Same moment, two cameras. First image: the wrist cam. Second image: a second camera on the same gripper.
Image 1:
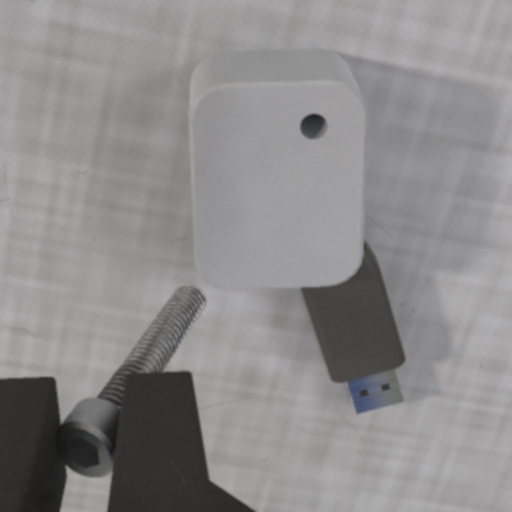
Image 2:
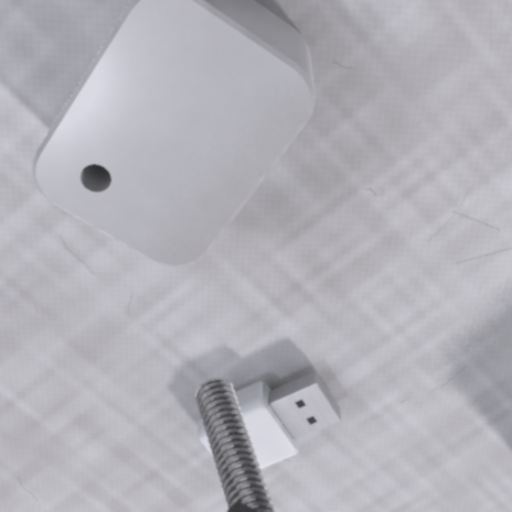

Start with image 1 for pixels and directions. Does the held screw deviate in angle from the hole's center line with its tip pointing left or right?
Right

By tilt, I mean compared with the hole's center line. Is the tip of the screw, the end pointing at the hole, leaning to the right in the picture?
Yes

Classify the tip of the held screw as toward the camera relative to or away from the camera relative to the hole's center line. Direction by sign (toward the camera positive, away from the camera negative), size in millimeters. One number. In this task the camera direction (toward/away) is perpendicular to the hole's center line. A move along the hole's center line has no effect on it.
-4.7

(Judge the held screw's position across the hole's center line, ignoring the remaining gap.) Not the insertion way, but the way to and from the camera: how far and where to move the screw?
4.7 mm closer to the camera
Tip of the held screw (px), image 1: (191, 297)
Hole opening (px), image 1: (313, 126)
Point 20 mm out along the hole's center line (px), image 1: (326, 168)
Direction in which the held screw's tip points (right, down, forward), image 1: [0.31, -0.36, 0.88]
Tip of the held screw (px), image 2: (213, 390)
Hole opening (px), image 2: (95, 178)
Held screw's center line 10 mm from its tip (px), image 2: (233, 453)
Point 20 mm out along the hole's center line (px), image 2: (71, 234)
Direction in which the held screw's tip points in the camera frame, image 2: [-0.30, -0.60, 0.74]
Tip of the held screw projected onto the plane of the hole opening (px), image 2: (230, 215)
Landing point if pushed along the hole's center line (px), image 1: (195, 164)
